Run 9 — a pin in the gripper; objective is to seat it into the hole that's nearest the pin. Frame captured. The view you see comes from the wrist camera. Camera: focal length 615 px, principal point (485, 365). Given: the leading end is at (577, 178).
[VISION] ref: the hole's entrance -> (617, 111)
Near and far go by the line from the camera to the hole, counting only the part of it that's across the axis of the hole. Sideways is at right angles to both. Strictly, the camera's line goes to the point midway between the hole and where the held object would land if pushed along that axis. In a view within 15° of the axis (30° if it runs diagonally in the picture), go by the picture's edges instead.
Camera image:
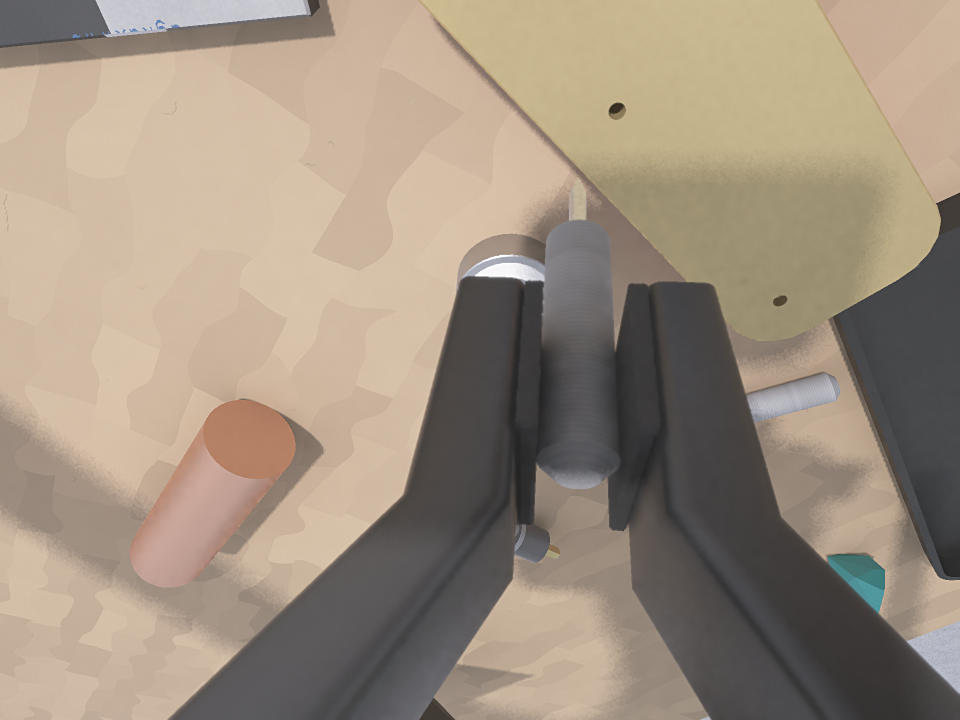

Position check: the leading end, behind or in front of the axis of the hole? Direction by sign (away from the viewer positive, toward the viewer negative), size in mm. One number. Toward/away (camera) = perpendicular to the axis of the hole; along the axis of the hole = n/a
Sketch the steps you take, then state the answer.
Leading end at (577, 178), hole at (617, 111)
Gap along the axis ≈ 18.0 mm
Pushed straight in, it lands at (568, 131)
Its miss has a component of 3.0 px away from the viewer
Scale that way ≈ 5.62 px/mm
Offset = 3.0 / 5.62 = 0.5 mm
So: 0.5

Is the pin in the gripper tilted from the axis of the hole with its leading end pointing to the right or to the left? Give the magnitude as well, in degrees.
Right, 7°

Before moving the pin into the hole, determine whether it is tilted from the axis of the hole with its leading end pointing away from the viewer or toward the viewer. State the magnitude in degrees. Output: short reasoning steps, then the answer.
If it were straight, the pin would be seen about 27° from end-on
It's seen about 36° from end-on
Its rear end leans 36 - 27 = 9° away from the viewer, so its leading end points toward the viewer
So: Toward, 9°
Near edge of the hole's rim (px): (615, 103)
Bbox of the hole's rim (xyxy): [608, 102, 625, 119]
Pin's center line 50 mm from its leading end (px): (577, 471)
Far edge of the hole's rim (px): (619, 119)
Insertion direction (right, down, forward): [0.02, -0.68, 0.73]
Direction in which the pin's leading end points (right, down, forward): [0.09, -0.80, 0.60]
